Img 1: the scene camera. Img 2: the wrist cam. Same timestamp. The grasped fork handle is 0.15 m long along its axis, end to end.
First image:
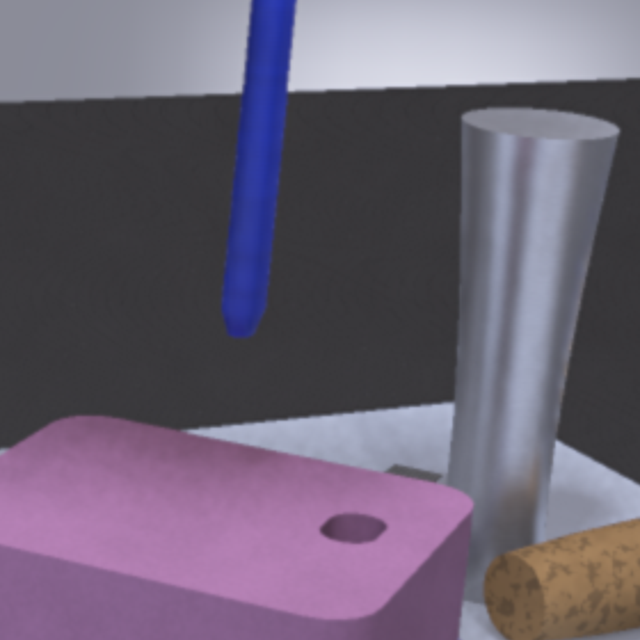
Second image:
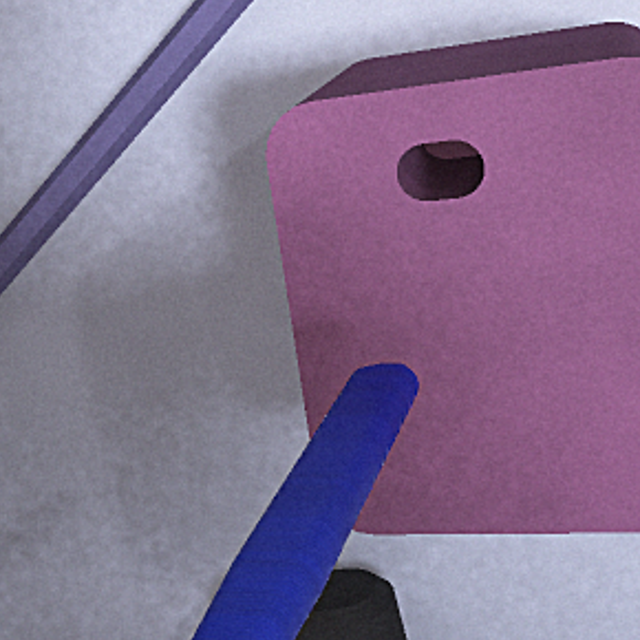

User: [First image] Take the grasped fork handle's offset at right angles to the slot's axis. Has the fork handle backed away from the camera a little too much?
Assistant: Yes
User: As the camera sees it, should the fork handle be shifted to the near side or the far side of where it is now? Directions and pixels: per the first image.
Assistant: the near side
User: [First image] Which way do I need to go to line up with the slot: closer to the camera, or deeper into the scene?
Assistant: Closer to the camera.
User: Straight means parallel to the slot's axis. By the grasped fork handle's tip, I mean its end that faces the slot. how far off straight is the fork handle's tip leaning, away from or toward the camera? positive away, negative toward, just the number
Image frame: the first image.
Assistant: -4°
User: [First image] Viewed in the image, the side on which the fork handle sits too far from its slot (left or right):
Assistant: Left
